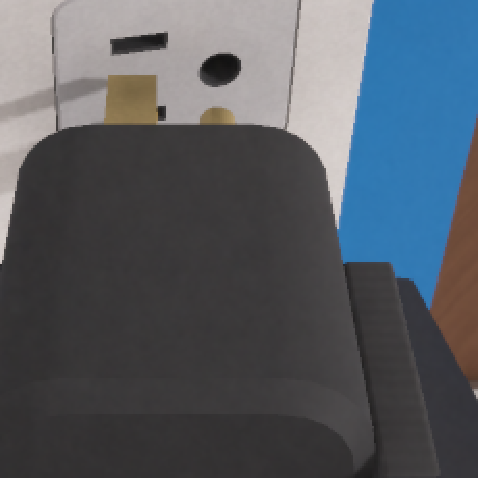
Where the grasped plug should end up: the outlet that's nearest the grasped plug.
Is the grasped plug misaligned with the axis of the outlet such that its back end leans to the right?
No
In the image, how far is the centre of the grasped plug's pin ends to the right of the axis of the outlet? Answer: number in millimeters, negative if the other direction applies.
-2.5
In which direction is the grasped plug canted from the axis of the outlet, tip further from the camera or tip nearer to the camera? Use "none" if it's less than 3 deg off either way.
Further
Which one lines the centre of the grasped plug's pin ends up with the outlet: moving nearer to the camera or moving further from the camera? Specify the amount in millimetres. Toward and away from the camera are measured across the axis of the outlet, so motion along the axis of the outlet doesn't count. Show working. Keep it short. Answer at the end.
Tip at (172, 120), outlet at (177, 75)
Gap along the axis ≈ 4.2 mm
Pushed straight in, it lands at (165, 98)
Its miss has a component of 17.9 px further from the camera
Scale that way ≈ 5.44 px/mm
Offset = 17.9 / 5.44 = 3.3 mm
Answer: 3.3 mm nearer
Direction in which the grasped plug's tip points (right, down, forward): [0.00, -0.51, 0.86]
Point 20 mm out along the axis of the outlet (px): (215, 182)
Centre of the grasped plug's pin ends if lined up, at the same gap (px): (184, 96)
